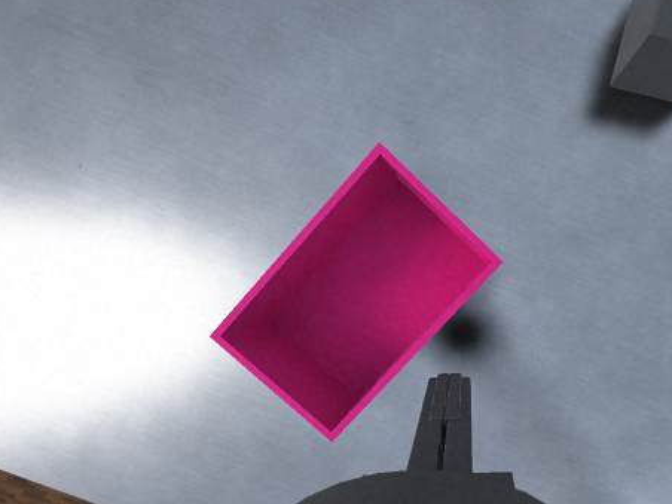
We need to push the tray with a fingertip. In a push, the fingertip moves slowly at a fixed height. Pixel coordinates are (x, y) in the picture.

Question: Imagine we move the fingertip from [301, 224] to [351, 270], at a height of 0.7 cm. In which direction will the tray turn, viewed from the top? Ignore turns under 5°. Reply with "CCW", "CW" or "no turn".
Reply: no turn
